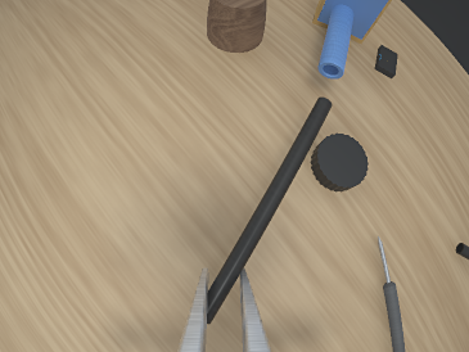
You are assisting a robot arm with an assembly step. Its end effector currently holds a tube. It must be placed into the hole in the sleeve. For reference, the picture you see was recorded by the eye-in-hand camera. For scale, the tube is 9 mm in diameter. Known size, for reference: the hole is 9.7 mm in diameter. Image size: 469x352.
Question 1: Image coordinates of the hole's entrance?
(330, 71)
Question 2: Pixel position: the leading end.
(324, 102)
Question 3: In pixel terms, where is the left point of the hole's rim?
(322, 69)
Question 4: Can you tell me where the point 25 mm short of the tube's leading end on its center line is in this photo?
(307, 135)
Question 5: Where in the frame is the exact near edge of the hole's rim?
(331, 66)
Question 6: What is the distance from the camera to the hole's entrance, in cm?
19.2 cm
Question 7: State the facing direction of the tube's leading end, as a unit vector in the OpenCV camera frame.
[0.51, -0.86, 0.06]
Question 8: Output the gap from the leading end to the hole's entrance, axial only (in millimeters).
27.2 mm
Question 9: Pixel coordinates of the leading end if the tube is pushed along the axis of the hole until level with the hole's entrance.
(332, 68)
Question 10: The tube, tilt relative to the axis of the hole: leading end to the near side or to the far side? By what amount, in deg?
far side, 2.7°
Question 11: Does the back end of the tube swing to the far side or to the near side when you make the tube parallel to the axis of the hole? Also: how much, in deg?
far side, 2.7°
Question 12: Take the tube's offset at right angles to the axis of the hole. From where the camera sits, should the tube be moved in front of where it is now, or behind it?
behind
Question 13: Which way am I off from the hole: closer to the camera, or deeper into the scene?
Closer to the camera.
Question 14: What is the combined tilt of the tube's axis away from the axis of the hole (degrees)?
11.2°
